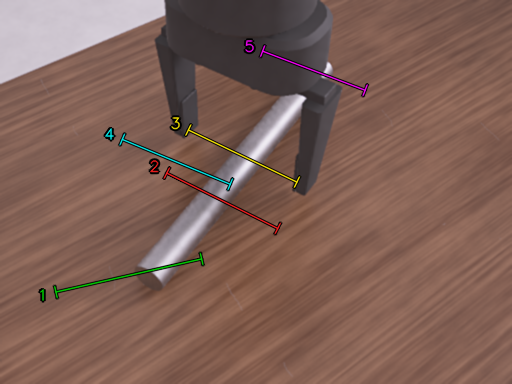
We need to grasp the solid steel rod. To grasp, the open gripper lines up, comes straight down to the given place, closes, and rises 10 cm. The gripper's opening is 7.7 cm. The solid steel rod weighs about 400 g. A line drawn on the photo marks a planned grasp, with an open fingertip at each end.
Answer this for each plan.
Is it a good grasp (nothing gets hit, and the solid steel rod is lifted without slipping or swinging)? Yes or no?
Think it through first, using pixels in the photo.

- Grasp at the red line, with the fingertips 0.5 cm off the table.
Open fingertips: [166, 173] and [277, 228]
Way in: clear.
The fingers overlap it by 1.3 cm from their tips.
Width at the pads: 1.8 cm
Once gripped, the pads press on it head-on.
Weight: about 400 g
Center of mass: [246, 160], 3.2 cm horizontally from the middle of where it's gripped
The pads can hold that.
Answer: Yes
